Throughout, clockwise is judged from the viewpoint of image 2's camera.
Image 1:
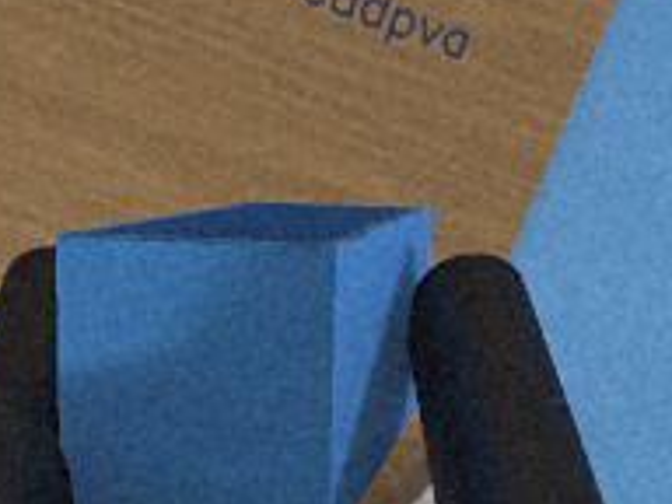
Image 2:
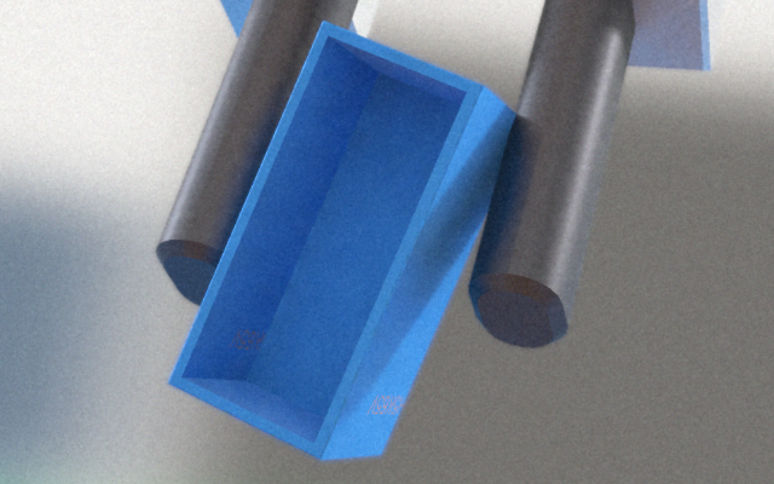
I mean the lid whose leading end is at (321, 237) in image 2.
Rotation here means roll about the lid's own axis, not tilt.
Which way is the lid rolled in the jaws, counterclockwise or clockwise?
clockwise

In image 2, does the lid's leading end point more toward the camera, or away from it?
toward

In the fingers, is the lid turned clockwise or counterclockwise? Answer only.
clockwise
